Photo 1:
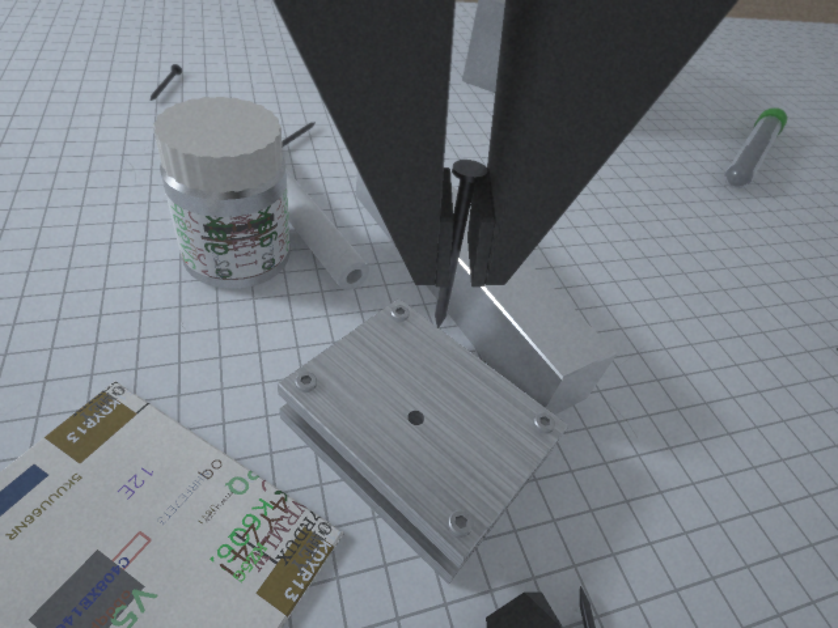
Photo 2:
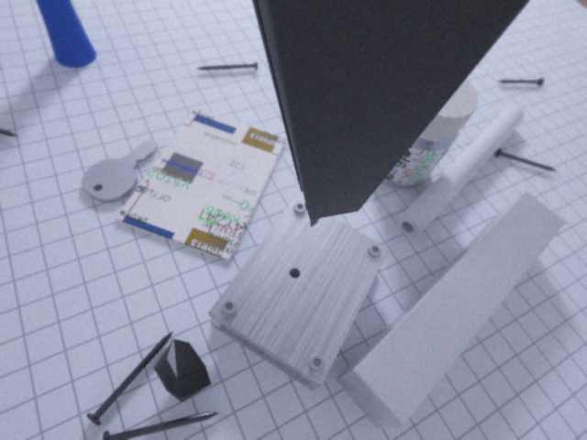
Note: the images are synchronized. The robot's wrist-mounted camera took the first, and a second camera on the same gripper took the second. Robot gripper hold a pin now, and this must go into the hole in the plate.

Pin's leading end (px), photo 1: (437, 328)
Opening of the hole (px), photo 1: (416, 417)
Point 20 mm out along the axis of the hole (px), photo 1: (427, 374)
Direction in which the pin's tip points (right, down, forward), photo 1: [-0.11, 0.73, 0.67]
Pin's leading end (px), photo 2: (310, 227)
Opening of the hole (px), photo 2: (294, 273)
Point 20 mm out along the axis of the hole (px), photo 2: (302, 252)
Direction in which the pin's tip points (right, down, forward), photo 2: [-0.21, 0.53, 0.83]
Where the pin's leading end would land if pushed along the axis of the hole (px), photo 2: (294, 272)
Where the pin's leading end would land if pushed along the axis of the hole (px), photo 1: (414, 418)
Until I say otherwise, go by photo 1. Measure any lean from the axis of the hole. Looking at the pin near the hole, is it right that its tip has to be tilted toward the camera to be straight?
No
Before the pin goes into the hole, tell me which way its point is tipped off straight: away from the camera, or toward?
Toward
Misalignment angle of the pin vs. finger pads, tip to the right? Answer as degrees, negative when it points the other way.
-6.3
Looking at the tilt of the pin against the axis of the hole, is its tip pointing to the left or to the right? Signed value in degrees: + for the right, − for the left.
2.3
